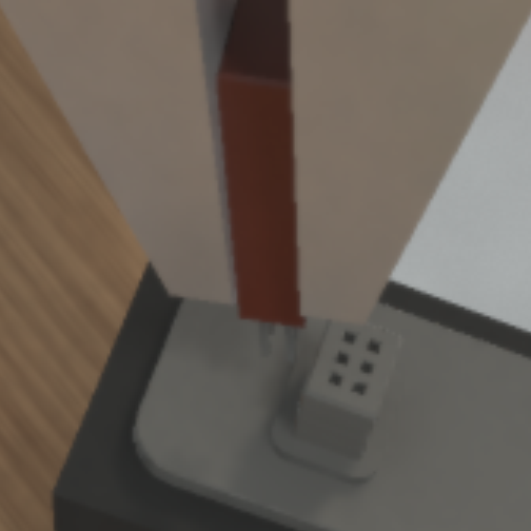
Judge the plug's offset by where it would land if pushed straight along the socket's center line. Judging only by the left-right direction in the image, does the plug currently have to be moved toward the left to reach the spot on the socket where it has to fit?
No

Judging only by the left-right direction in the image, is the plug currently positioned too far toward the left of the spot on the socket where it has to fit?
Yes

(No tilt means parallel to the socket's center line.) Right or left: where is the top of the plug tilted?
left

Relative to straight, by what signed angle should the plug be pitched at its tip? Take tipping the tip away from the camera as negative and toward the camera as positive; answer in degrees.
+3°

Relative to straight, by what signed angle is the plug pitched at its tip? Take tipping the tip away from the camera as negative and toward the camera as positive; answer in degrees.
-3°

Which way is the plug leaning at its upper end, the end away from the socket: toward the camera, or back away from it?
Toward the camera

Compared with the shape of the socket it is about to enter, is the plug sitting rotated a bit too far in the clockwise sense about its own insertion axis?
No

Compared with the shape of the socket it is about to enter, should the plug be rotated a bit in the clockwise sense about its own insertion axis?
Yes
